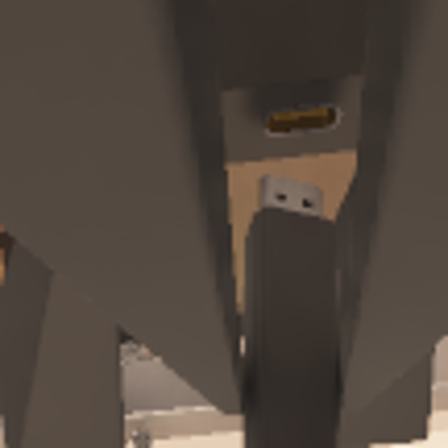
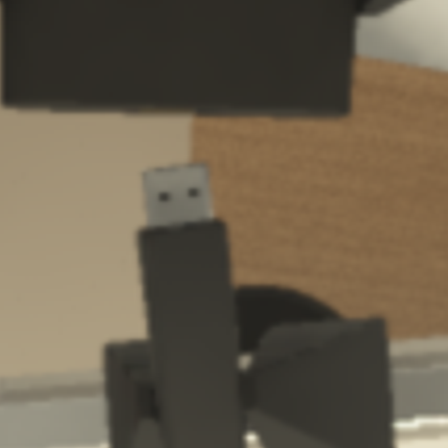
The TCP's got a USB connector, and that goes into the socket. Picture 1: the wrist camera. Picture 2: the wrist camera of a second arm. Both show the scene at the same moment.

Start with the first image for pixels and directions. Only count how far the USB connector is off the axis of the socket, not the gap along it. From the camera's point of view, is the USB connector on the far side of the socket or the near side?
The far side

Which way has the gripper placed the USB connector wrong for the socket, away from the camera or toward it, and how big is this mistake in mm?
Away from the camera, 2 mm.

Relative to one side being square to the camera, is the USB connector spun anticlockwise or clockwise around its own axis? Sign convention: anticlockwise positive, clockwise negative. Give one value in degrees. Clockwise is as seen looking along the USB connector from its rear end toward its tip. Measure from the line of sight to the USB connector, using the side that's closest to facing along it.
-18

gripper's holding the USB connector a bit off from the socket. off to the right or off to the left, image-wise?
to the left

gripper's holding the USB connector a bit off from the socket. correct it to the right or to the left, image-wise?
to the right

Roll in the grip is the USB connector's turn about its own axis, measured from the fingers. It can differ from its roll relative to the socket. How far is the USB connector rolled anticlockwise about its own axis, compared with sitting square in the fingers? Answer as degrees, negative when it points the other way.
-18

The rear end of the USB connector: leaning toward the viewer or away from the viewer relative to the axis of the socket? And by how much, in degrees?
Toward, 7°

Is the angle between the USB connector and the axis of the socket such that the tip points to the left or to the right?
Right

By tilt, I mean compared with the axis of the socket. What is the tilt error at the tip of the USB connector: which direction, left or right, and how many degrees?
Right, 7°

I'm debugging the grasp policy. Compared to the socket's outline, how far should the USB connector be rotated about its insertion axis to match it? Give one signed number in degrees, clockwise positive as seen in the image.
-15°

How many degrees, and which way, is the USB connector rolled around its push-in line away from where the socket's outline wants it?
15° clockwise.

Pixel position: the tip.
[291, 186]

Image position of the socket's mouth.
[301, 120]

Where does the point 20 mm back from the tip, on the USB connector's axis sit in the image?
[291, 322]

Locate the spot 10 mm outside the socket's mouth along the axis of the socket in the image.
[313, 191]

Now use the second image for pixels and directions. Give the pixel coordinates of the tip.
[174, 166]

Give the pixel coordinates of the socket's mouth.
[160, 111]

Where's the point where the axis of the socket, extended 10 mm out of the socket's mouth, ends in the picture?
[157, 194]

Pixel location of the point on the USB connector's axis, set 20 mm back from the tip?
[191, 327]

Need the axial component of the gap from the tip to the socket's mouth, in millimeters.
7 mm

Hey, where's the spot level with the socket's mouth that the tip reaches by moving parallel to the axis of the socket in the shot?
[176, 109]

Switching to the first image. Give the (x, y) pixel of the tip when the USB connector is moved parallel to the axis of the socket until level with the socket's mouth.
[283, 140]
